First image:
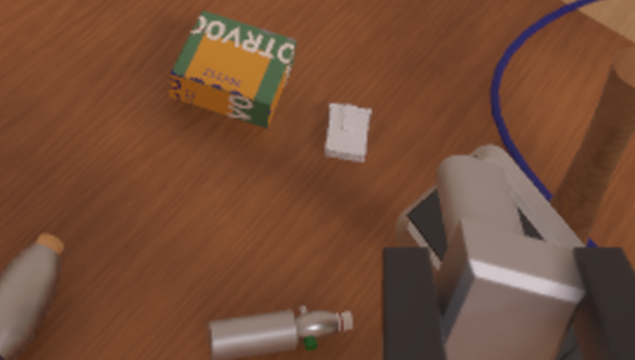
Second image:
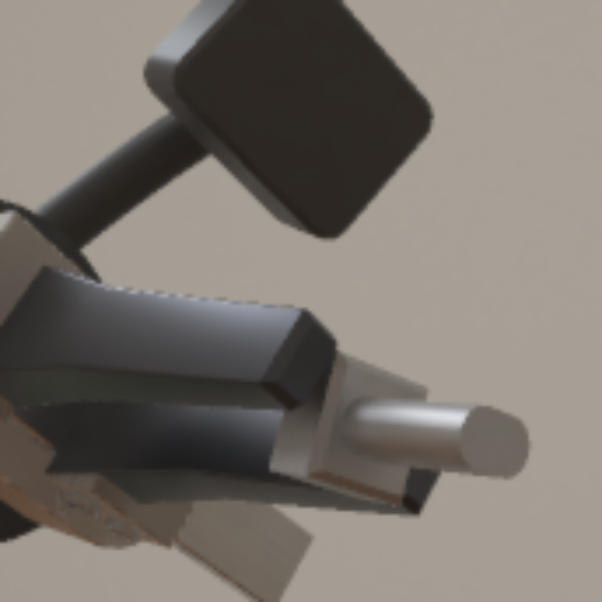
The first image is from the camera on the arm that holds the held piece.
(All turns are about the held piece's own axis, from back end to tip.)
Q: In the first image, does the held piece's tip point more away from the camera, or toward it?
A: Away
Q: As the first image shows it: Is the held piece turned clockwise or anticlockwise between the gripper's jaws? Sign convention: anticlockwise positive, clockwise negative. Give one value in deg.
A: -18
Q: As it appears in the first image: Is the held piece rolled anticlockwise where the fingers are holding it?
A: No
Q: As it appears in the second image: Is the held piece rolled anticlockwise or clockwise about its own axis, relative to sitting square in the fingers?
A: Anticlockwise
